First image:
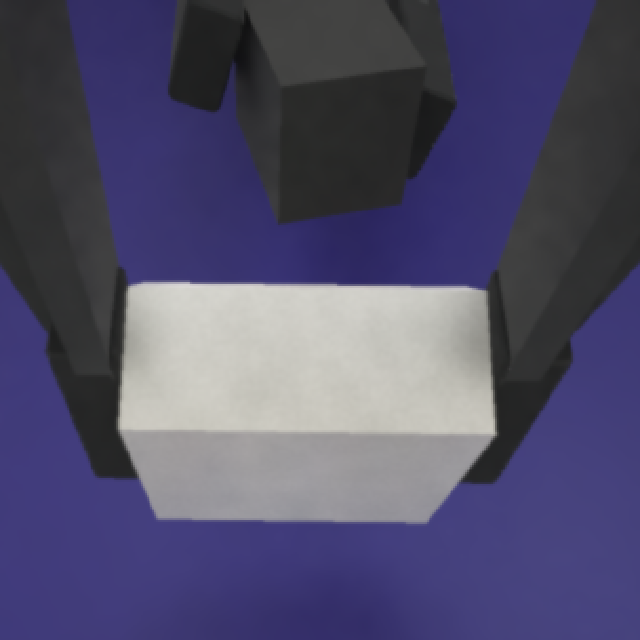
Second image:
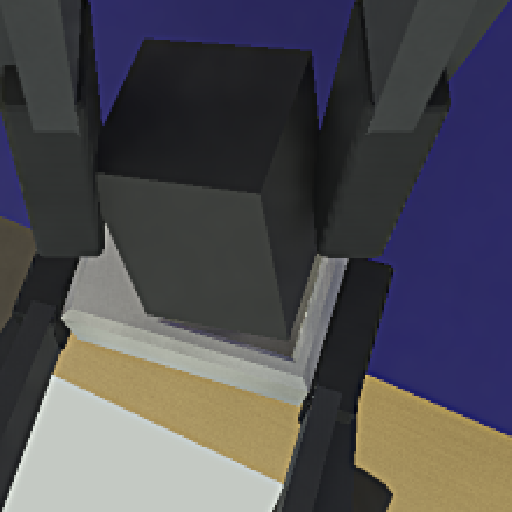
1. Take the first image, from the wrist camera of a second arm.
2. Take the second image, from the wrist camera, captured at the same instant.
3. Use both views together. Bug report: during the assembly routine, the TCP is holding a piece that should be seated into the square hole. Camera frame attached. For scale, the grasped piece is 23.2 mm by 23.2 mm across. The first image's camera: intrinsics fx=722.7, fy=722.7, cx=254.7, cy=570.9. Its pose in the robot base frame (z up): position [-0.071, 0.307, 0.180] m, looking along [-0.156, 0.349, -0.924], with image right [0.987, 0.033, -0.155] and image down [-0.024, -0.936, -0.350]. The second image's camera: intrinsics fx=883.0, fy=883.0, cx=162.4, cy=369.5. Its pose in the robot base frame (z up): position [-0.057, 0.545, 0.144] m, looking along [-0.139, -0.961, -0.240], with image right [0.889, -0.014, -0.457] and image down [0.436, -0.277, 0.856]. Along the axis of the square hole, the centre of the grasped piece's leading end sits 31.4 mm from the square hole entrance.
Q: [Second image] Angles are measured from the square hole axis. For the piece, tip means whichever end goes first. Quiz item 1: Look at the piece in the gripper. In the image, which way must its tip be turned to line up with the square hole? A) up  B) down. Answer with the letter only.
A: A
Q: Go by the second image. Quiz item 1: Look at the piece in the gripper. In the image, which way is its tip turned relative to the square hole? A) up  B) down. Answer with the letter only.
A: B
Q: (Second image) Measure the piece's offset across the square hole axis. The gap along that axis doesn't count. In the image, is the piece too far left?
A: Yes
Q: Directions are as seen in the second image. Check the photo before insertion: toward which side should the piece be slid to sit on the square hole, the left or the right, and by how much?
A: The right, 2 mm
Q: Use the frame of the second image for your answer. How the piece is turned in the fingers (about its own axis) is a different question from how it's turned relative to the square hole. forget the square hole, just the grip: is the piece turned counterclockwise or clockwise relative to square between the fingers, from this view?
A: clockwise
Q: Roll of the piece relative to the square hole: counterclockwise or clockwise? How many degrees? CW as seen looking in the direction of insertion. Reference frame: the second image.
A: Counterclockwise, 1°
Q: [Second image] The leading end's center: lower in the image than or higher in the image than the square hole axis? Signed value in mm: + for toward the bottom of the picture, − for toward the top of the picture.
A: 8
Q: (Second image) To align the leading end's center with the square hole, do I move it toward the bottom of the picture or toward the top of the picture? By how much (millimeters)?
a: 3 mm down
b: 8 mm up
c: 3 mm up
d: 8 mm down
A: b
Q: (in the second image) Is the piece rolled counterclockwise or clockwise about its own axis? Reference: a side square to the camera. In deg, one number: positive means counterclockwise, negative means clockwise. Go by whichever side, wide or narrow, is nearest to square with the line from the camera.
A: -29
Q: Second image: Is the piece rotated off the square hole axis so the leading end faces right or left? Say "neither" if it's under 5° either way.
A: Right
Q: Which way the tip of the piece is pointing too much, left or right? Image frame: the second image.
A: It points too much to the right.
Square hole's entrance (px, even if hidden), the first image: [343, 346]
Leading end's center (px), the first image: [347, 151]
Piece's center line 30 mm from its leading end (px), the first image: [300, 57]
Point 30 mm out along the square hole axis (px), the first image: [341, 193]
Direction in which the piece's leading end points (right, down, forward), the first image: [0.23, 0.85, -0.47]
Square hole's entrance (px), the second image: [246, 273]
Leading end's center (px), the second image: [237, 266]
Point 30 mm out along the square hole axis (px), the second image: [251, 223]
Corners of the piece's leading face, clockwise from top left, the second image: [192, 199], [327, 217], [288, 341], [146, 314]
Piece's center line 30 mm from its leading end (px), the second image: [203, 133]
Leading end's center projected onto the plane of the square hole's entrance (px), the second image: [235, 311]
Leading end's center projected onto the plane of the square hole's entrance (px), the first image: [350, 319]
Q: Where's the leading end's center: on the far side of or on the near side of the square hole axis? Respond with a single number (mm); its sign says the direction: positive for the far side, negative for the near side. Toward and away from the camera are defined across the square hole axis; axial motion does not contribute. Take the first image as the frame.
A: -8
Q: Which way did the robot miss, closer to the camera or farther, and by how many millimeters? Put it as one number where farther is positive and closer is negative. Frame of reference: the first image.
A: -8 mm
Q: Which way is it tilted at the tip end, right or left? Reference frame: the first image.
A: right
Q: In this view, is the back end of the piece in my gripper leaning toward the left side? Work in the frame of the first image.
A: Yes
